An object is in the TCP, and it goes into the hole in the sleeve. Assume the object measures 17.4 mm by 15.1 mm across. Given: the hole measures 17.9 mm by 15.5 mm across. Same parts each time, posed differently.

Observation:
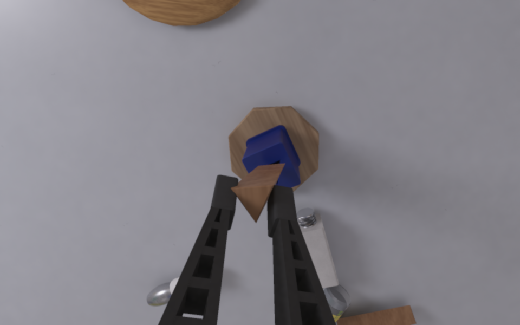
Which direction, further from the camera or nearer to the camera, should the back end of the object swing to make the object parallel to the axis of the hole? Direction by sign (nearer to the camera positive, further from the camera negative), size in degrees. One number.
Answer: -13.9

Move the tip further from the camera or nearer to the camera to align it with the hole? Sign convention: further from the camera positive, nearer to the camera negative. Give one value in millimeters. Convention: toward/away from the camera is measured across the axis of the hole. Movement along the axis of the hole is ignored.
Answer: 2.9
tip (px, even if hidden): [272, 172]
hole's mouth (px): [271, 171]
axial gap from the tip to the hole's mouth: 7.3 mm

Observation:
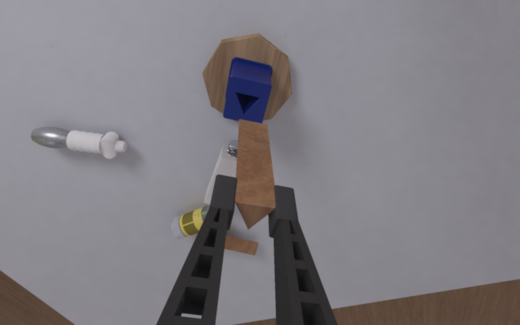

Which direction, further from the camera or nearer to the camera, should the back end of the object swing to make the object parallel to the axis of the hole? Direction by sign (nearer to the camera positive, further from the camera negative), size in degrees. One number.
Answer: -0.6

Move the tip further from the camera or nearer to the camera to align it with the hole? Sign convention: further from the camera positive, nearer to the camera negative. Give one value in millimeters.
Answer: -0.6
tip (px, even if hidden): [251, 128]
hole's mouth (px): [246, 102]
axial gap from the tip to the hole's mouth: 39.3 mm
